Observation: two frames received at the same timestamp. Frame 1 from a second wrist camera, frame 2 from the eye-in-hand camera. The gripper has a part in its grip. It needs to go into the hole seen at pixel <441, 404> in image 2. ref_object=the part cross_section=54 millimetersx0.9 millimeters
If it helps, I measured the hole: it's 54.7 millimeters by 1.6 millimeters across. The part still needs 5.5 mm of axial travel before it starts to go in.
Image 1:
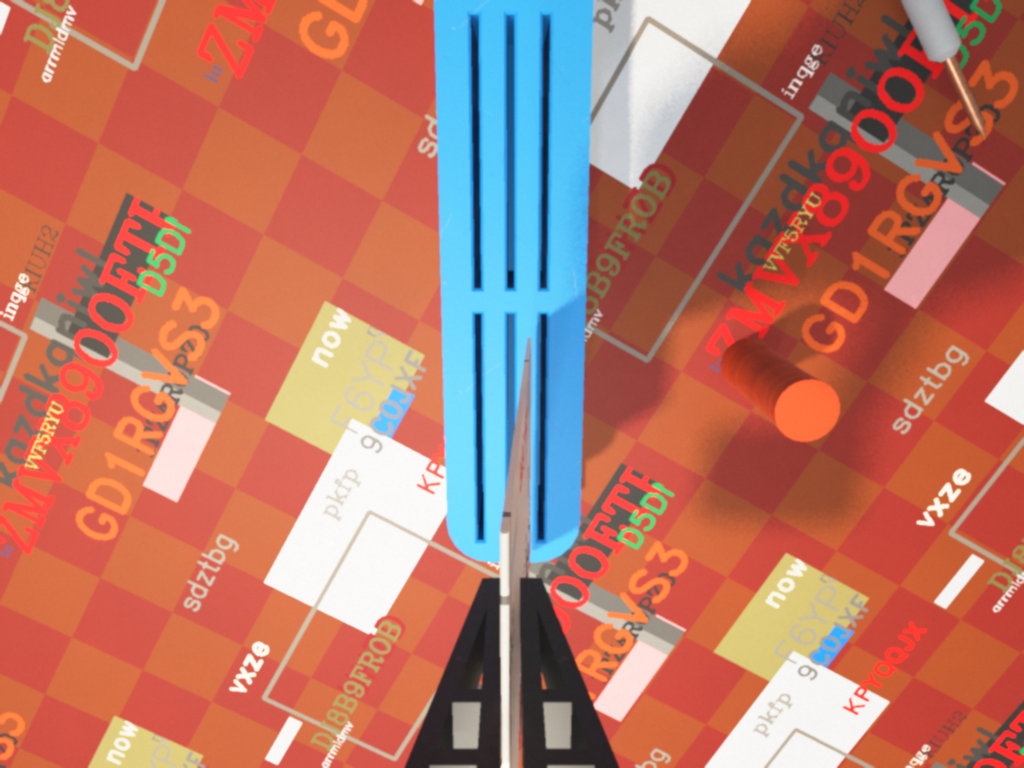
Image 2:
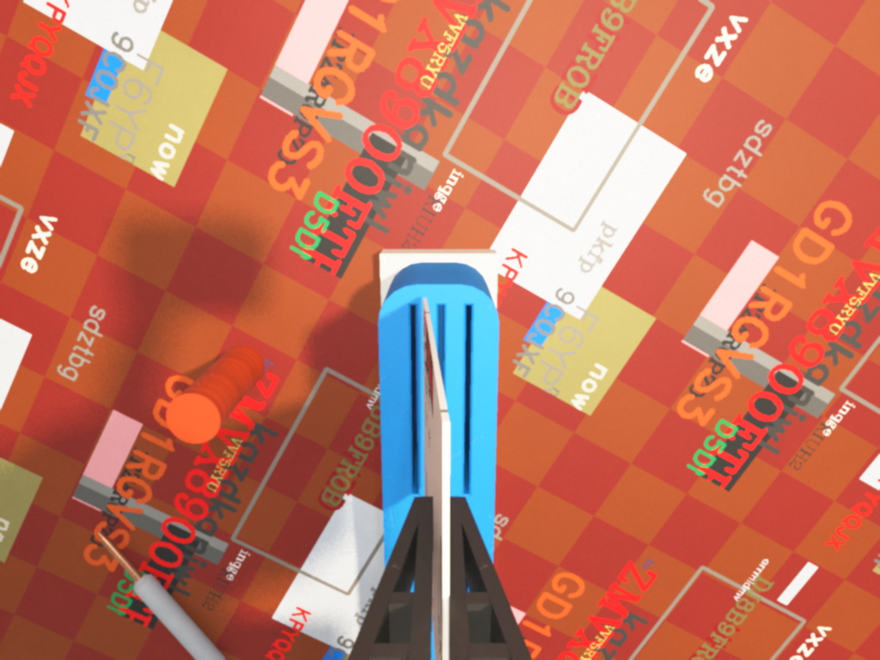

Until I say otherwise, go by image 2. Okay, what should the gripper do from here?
Swing the part's rear end 3° left and 2° farther from the camera, pivoting on its tip. Shift the part 4.1 mm right and 3.4 mm farther from the camera. Then slide it straight in.

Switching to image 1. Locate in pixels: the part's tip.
(528, 454)

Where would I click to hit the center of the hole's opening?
(510, 432)

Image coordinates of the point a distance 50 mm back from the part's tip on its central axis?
(519, 575)

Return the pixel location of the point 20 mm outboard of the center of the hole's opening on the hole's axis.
(510, 464)

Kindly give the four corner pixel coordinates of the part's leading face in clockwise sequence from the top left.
(527, 343), (531, 343), (530, 556), (526, 556)

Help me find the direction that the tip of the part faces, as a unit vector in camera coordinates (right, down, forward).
[0.05, -0.29, 0.95]

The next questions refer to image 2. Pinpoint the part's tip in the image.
(425, 399)

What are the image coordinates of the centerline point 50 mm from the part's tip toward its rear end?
(433, 488)

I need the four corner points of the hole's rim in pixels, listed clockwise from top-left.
(437, 308), (444, 308), (443, 493), (438, 493)

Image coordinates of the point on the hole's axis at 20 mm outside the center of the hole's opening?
(441, 435)

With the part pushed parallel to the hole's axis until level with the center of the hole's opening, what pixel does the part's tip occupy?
(425, 392)

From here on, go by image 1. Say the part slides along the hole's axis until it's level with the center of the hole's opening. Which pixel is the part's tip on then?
(528, 446)

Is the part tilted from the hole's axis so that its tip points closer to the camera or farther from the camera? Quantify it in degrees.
Closer, 2°

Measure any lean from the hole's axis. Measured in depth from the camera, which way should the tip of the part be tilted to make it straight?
Away from the camera

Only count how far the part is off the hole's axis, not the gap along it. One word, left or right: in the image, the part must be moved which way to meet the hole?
left

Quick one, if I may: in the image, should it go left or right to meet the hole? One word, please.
left
